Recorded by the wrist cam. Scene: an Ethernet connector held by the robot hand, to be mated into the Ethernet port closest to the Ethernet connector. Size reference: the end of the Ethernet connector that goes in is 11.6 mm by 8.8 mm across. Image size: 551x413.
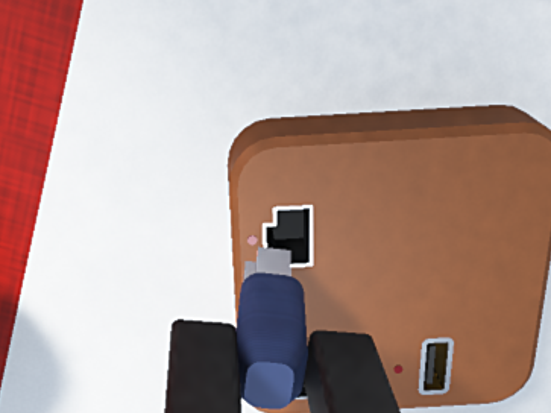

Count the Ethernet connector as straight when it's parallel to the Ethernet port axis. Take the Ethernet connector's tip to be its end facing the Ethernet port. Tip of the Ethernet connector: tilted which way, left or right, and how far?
4° to the right
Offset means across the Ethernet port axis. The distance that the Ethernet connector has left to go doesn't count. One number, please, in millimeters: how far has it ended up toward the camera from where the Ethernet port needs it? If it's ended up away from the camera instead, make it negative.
-6 mm
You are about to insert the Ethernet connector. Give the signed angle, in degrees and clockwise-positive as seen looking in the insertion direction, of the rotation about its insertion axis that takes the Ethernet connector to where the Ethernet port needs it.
-9°
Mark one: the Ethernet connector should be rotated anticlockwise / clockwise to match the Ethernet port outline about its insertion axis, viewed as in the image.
anticlockwise
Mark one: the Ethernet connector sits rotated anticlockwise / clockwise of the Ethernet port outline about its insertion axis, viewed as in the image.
clockwise
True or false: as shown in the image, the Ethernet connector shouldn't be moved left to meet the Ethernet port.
True
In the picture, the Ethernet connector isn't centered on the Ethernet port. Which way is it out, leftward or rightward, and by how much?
Leftward, 6 mm
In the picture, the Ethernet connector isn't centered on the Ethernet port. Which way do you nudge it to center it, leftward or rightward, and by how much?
Rightward, 6 mm
